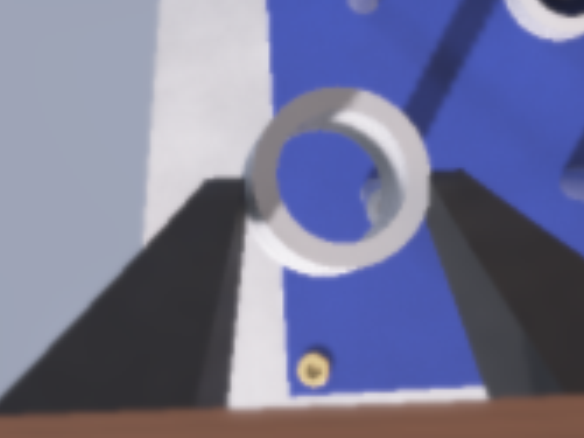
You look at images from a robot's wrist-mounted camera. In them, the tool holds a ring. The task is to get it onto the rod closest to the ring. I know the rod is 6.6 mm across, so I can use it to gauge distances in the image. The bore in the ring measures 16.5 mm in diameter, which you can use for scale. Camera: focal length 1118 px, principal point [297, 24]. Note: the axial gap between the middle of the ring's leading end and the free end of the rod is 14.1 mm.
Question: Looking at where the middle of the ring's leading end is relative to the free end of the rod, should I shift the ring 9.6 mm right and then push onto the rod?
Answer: No. Tilt the ring's back end 11.3° left and 9.1° toward the bottom of the picture, pivoting on its leading end. Then make that move, and push it straight on.
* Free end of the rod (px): [389, 209]
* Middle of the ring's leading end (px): [322, 190]
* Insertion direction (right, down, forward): [0.04, 0.12, 0.99]
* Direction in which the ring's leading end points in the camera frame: [-0.16, 0.27, 0.95]
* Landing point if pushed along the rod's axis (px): [324, 187]
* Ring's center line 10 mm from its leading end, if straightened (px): [320, 193]
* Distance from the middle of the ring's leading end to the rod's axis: 10.1 mm
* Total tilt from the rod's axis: 14.6°
